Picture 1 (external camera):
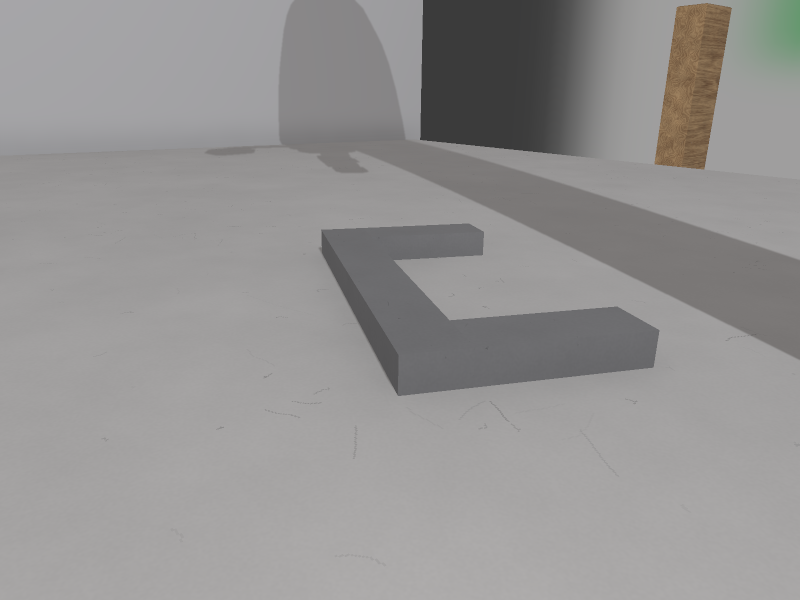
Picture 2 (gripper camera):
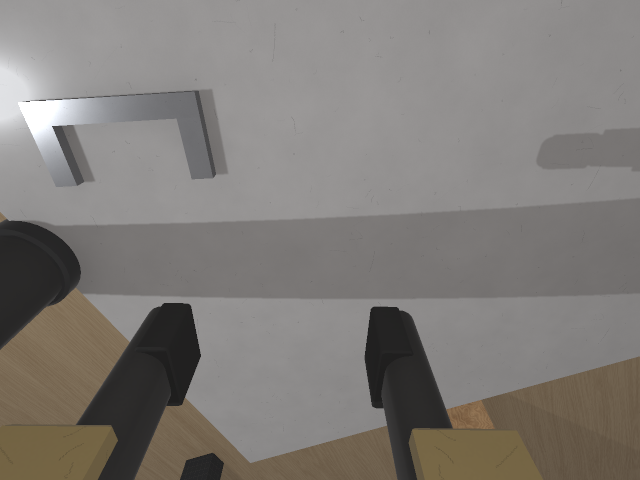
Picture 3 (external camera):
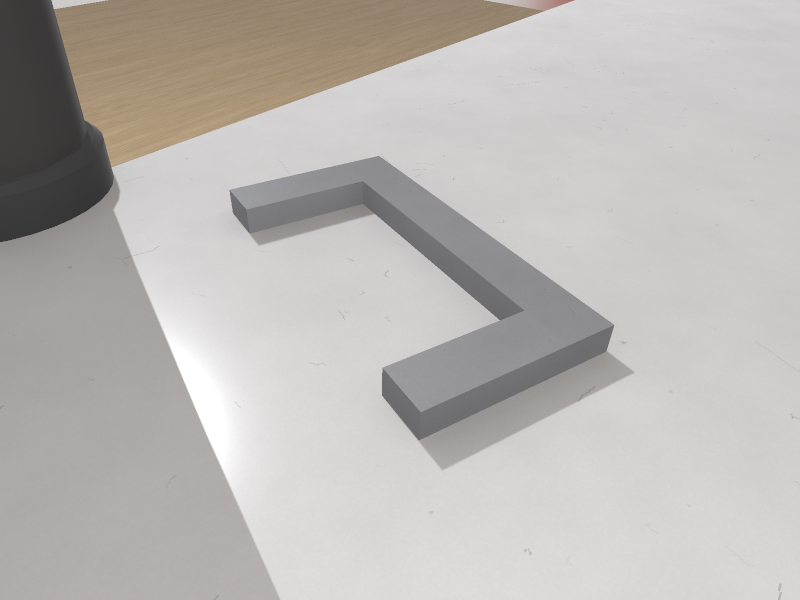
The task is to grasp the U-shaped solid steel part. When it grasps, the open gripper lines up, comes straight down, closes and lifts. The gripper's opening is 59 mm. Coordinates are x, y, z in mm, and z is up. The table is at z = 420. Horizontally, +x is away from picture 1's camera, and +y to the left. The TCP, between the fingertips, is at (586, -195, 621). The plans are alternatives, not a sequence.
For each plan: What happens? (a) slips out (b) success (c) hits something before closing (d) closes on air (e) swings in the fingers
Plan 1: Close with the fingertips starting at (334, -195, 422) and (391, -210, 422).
c
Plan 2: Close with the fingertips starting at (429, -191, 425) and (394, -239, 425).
c
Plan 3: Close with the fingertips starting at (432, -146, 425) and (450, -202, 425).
b
